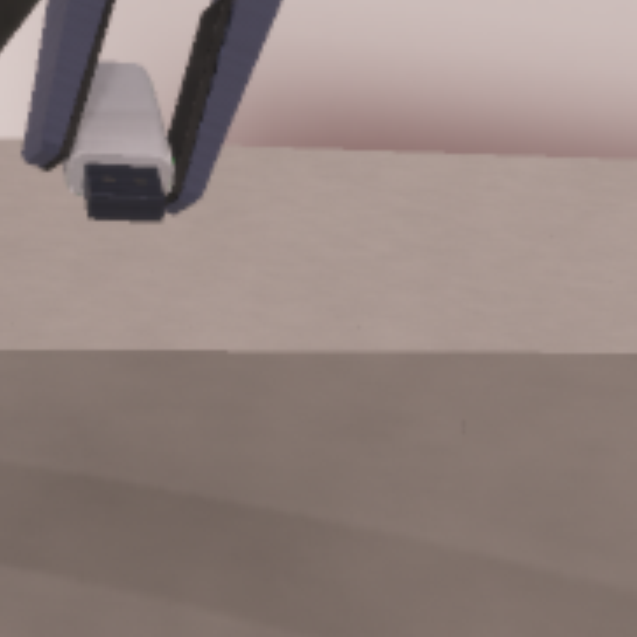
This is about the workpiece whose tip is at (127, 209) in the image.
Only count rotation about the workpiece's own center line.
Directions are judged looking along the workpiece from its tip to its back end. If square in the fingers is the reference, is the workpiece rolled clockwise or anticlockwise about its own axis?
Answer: anticlockwise

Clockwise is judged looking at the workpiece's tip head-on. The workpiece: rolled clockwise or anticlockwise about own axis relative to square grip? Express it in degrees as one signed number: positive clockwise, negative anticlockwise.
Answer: -17

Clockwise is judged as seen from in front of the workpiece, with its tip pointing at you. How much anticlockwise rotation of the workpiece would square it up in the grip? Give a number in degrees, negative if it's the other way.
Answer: -17

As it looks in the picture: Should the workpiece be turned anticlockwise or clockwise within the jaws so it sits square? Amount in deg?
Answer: clockwise, 17 degrees
